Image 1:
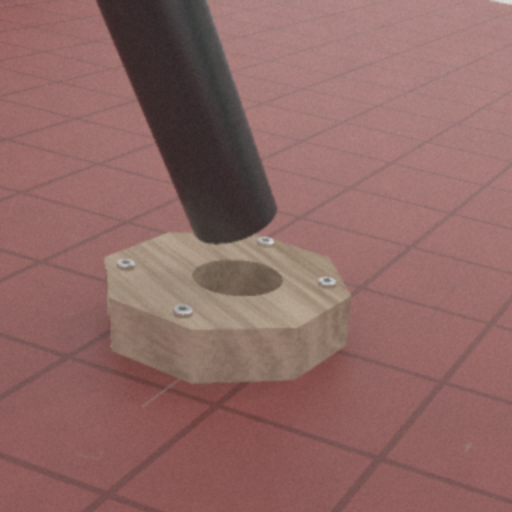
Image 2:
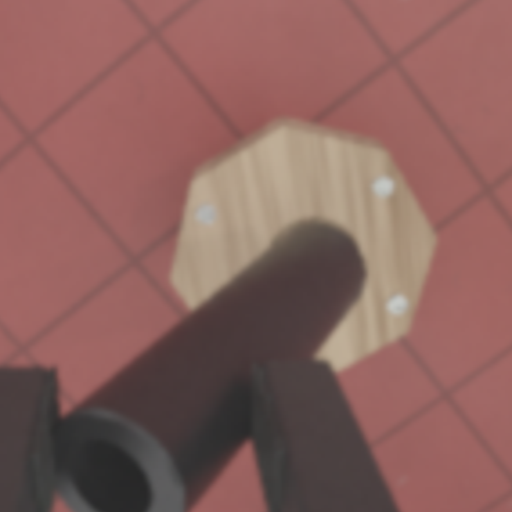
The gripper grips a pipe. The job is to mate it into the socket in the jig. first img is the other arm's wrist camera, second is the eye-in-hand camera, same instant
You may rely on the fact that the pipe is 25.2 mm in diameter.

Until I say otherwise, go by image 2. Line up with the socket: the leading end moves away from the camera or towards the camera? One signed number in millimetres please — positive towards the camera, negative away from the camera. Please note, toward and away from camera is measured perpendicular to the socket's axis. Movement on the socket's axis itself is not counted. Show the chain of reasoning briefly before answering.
Image 2: leading end at (319, 270), socket at (313, 263)
Image 1: leading end at (235, 218), socket at (237, 277)
Let g be the gap along the axis, d the offset away from image 2's camera, and s the offset to the right in image 2
s ≈ 1.0 mm
In image 2 it looks 1.9 mm out along the axis: 0.33 g + 0.94 d - 0.01 s = 1.9
In image 1 it looks 16.4 mm out along the axis: 0.92 g - 0.33 d + 0.22 s = 16.4
Solving: g = 16.3 mm, d = -3.7 mm
=> -3.7
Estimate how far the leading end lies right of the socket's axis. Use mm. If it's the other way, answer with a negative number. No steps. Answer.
+1.0
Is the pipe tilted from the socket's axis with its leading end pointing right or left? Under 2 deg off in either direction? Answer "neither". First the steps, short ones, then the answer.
Leading end at (319, 270)
50 mm back along its center line: (240, 351)
If it were straight, that would be at (336, 353)
The difference has a component of 94.1 px left
At about 5.01 px/mm, that's 94.1 / 5.01 = 18.8 mm
Its rear end leans asin(18.8 / 50) = 22° that way, so its leading end points right
=> Right
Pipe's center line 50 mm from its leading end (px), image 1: (169, 46)
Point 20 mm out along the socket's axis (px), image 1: (239, 211)
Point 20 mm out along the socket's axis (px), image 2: (318, 289)
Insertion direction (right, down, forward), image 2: [0.02, -0.29, 0.96]
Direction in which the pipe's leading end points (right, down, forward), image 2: [0.39, -0.29, 0.87]
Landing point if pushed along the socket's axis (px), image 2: (314, 250)
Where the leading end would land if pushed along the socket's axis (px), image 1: (233, 272)
